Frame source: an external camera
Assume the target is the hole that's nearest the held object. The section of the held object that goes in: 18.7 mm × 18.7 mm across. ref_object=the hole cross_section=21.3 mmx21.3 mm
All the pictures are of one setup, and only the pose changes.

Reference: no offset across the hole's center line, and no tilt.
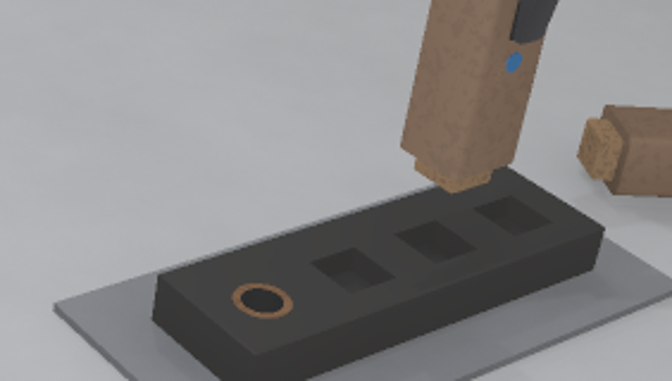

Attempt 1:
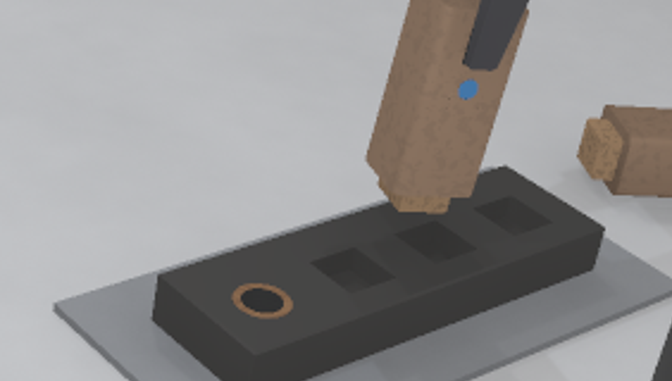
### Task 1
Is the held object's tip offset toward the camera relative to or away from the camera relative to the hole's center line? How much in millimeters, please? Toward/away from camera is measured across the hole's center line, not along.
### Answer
3.5 mm away

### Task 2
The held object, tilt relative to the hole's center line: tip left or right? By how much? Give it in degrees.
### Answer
3.6° left

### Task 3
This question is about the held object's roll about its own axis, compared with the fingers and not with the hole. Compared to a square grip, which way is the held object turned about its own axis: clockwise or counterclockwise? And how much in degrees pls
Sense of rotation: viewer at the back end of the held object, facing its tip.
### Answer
0.0°

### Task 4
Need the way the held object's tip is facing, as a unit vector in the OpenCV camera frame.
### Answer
[-0.19, 0.87, 0.44]

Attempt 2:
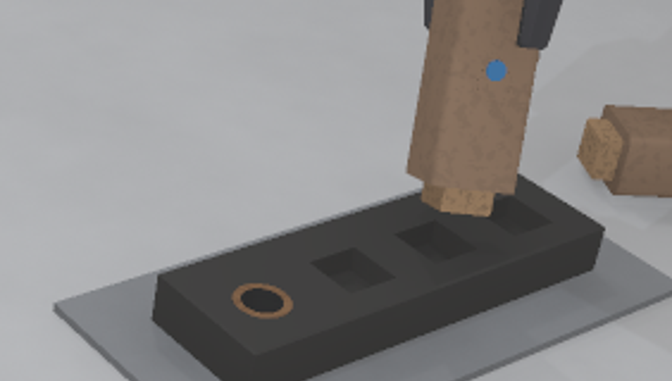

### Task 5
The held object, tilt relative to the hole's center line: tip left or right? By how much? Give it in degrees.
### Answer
3.6° right

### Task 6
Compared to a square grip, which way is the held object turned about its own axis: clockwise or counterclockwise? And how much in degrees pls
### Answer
26.9° clockwise

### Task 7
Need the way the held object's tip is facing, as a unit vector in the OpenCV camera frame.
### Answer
[-0.14, 0.98, 0.14]

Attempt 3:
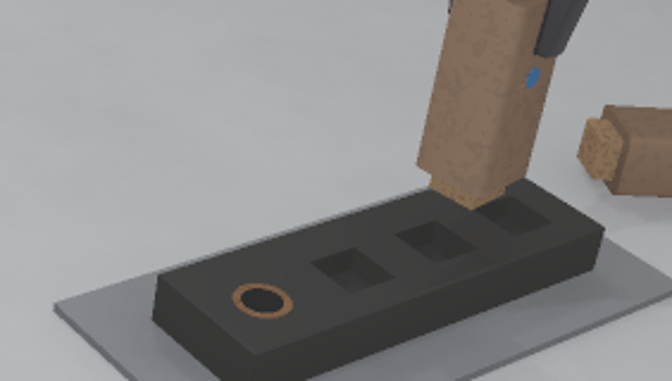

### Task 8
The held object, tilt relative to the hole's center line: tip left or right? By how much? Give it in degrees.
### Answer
0.0°

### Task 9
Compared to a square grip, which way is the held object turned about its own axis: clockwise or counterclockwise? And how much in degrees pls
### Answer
1.1° clockwise

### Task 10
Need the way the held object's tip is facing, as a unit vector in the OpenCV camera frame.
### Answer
[-0.12, 0.87, 0.49]

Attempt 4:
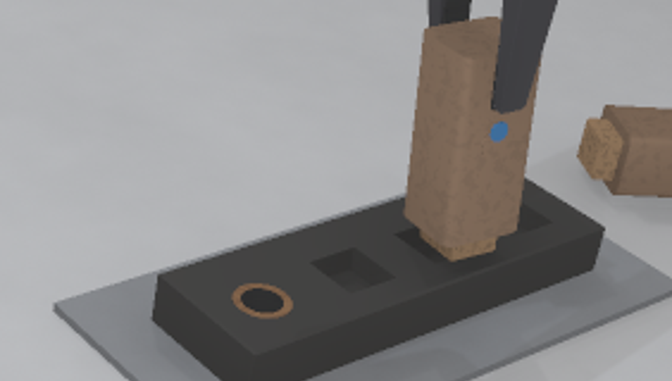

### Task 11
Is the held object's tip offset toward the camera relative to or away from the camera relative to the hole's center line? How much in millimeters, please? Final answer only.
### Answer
1.5 mm toward

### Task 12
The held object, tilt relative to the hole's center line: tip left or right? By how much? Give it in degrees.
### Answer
5.5° right

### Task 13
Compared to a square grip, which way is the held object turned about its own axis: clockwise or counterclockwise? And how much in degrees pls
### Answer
1.1° clockwise

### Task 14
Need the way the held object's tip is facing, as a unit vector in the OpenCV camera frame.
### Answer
[-0.03, 0.89, 0.46]

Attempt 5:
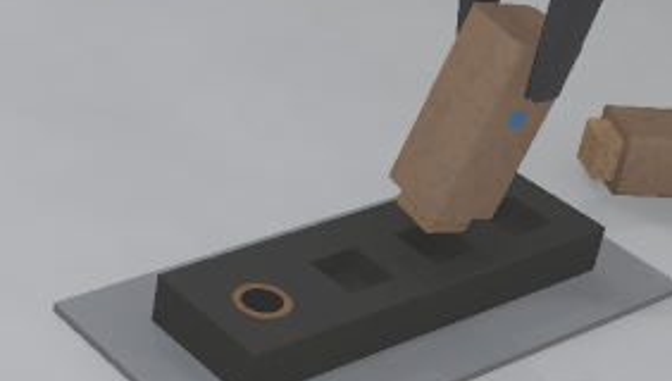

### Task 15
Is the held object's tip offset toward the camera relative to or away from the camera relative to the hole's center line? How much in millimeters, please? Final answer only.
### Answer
1.3 mm away

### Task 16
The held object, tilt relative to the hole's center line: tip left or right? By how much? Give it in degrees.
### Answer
12.6° left

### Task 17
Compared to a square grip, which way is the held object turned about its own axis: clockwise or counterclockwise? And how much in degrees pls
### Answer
0.7° counterclockwise

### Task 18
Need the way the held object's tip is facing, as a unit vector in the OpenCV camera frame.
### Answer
[-0.34, 0.82, 0.47]

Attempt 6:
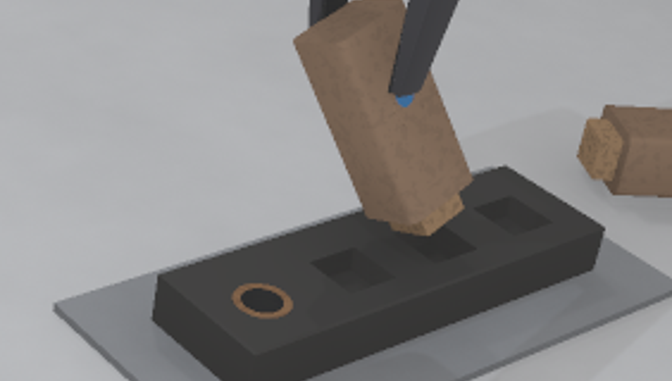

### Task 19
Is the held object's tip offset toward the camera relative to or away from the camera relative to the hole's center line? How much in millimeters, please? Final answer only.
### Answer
2.6 mm toward

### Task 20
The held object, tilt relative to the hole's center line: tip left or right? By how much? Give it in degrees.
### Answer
31.2° right

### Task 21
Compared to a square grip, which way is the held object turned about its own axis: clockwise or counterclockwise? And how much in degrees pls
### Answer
4.4° counterclockwise

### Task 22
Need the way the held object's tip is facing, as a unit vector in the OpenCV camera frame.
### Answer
[0.39, 0.86, 0.33]

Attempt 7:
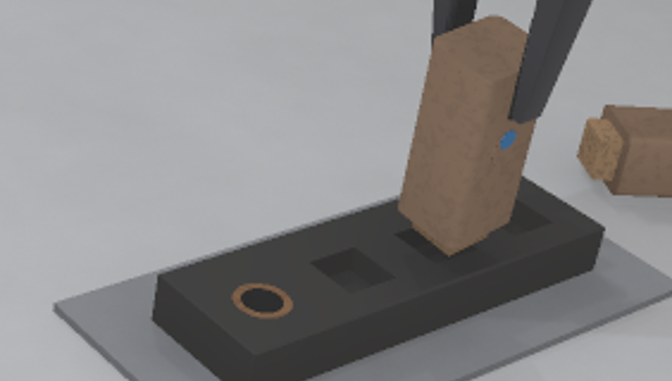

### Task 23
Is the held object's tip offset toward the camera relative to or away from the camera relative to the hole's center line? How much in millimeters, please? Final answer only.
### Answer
0.4 mm toward

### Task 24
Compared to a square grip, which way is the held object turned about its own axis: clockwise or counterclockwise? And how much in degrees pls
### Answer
0.3° clockwise

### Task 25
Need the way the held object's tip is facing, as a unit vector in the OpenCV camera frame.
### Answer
[-0.08, 0.79, 0.61]
